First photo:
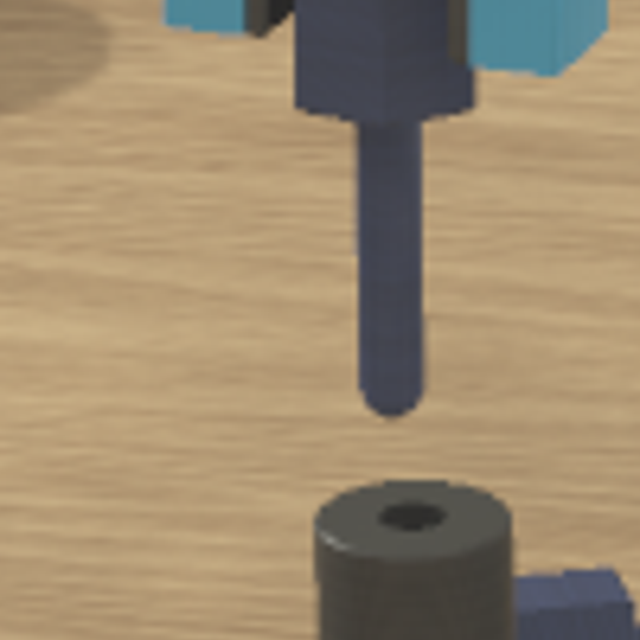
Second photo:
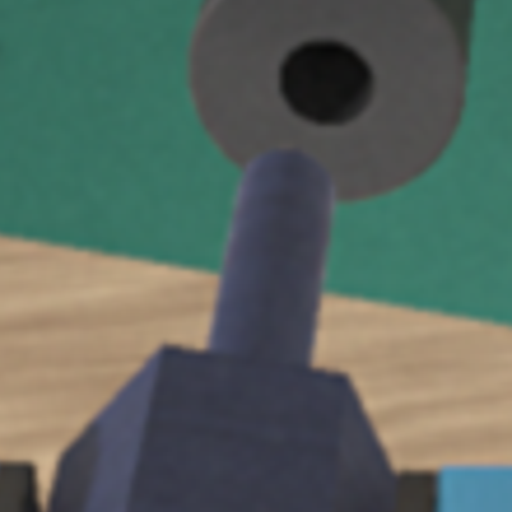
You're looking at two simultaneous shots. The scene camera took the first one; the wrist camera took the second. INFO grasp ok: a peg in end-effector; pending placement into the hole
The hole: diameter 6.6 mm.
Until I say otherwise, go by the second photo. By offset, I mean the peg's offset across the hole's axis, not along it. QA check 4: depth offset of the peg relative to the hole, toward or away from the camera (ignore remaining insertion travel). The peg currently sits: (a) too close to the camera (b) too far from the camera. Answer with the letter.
b
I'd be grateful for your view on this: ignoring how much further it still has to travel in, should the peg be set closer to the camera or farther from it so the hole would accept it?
closer
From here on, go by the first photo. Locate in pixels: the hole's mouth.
[412, 516]
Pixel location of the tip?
[392, 415]
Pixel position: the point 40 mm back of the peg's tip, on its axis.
[386, 21]
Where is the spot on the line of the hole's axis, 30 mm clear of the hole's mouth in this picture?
[403, 223]
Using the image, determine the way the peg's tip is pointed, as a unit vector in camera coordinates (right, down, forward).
[0.05, 0.95, 0.31]
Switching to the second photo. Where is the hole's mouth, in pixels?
[326, 83]
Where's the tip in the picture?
[290, 172]
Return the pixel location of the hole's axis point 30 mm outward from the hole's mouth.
[277, 324]
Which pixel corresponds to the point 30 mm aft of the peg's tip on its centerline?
[243, 448]
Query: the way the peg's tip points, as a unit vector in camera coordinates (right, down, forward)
[0.01, -0.63, 0.77]
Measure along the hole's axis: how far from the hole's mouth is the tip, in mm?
11 mm
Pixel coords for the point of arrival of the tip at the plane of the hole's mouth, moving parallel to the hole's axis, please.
[307, 95]
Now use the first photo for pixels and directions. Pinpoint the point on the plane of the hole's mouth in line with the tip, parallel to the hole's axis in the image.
[395, 518]
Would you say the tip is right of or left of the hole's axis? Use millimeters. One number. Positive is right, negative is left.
-2
